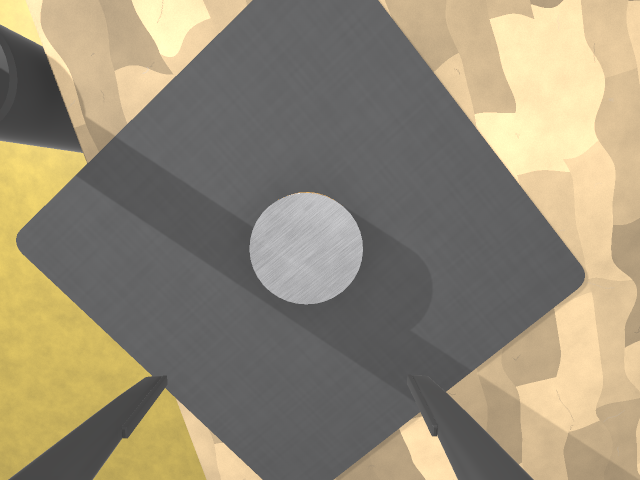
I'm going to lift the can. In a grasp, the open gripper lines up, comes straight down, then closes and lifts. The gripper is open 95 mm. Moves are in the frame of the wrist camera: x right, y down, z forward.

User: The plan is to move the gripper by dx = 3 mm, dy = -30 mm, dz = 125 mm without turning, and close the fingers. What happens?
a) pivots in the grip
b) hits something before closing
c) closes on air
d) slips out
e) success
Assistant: e

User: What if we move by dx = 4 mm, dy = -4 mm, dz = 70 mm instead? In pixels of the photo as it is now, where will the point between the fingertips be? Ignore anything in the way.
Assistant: (305, 323)

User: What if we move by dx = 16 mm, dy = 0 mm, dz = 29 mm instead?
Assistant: (326, 354)

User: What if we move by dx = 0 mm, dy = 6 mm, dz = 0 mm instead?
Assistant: (288, 394)

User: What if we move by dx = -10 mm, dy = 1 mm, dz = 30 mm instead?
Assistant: (273, 355)

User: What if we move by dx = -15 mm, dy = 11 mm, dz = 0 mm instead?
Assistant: (251, 406)

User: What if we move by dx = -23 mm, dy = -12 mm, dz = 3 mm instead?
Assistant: (232, 345)

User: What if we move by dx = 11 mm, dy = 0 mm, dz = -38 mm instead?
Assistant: (315, 435)

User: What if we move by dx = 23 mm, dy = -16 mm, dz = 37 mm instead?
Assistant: (339, 316)
